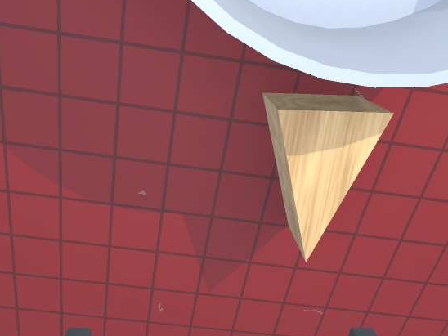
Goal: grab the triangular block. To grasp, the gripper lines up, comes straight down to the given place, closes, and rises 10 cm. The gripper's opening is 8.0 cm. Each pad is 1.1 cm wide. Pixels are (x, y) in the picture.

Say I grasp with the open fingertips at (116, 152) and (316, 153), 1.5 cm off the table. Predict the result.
A finger hits the triangular block on the way in.
